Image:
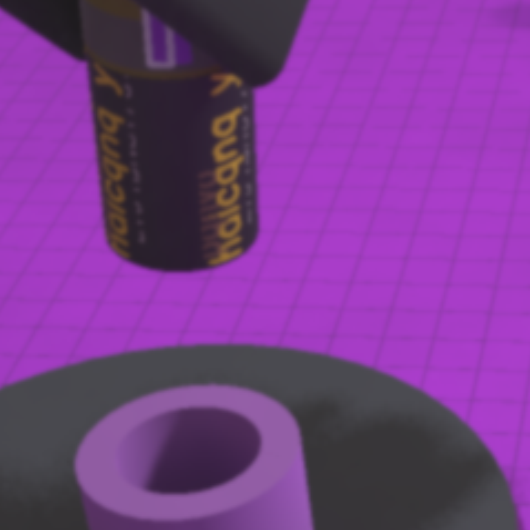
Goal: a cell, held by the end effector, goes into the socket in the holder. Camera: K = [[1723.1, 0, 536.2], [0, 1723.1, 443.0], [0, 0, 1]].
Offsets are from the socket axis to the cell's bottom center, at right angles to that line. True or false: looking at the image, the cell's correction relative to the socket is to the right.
False

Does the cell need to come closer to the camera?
Yes.

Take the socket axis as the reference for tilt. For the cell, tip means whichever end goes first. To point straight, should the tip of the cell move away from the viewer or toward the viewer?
toward

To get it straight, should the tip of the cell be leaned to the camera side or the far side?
Lean it 4° to the camera side.

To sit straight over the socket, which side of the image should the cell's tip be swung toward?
Right
